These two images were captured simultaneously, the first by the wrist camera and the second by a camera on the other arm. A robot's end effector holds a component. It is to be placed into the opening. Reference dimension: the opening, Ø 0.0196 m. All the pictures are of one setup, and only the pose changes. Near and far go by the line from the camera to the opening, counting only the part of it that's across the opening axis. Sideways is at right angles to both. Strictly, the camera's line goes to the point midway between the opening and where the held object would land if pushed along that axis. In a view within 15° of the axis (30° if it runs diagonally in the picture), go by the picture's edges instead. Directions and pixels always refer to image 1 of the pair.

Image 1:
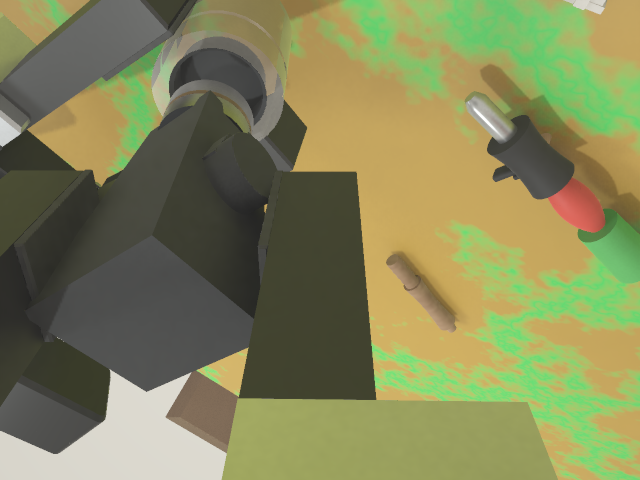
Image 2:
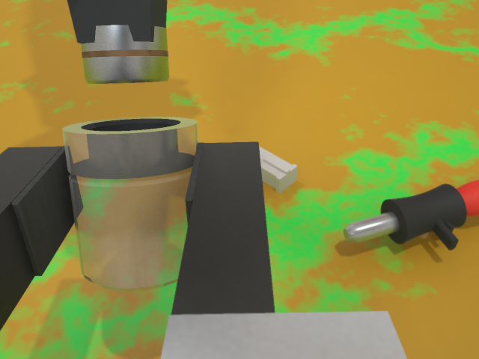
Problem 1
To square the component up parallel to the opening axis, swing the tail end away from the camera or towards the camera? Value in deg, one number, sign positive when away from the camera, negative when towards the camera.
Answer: 0

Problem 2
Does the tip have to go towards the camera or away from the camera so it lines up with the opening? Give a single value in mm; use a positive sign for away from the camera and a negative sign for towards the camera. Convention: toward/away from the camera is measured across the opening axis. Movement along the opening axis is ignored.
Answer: 0.0

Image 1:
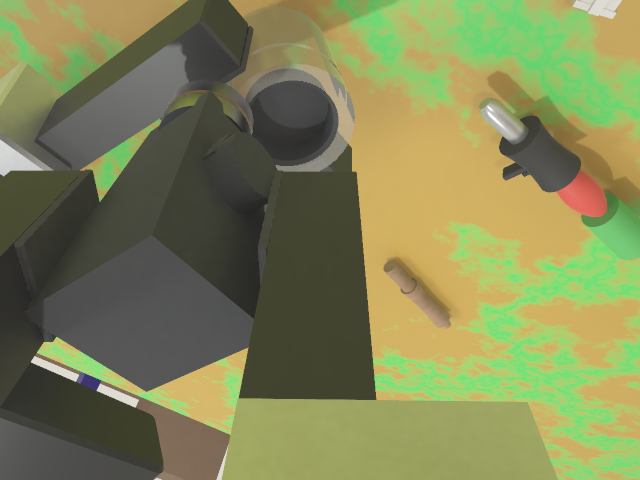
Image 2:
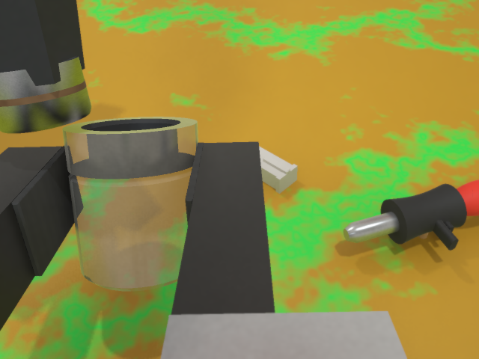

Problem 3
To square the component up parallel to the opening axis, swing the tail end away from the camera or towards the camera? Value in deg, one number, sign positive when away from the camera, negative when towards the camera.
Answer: -1

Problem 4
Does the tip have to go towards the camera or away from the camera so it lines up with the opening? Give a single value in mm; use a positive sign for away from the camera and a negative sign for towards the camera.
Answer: 6.1

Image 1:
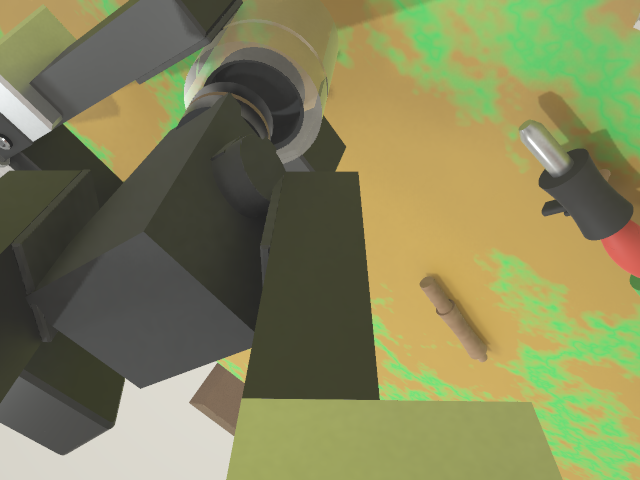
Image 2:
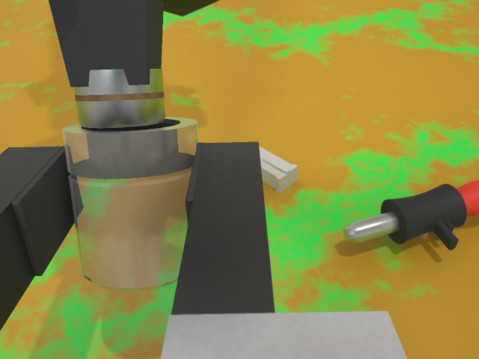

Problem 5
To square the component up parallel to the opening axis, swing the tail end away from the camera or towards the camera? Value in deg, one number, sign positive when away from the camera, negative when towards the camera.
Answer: 1

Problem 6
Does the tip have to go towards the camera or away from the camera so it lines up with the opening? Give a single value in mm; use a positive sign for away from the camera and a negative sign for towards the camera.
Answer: -3.9

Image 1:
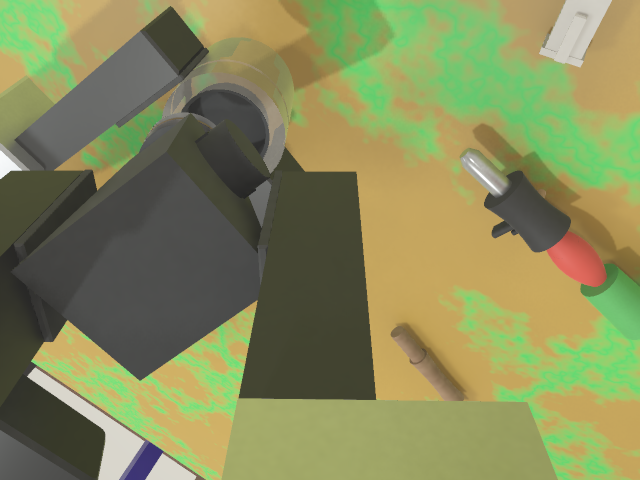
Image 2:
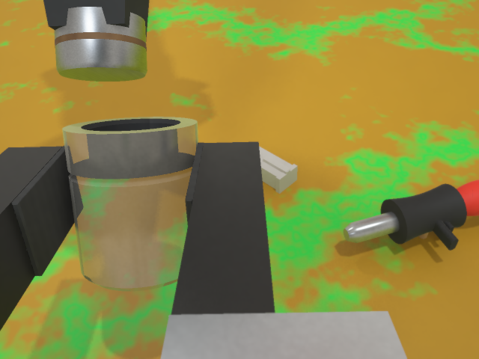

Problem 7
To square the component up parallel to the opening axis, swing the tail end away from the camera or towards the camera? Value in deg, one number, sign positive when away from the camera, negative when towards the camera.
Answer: 10
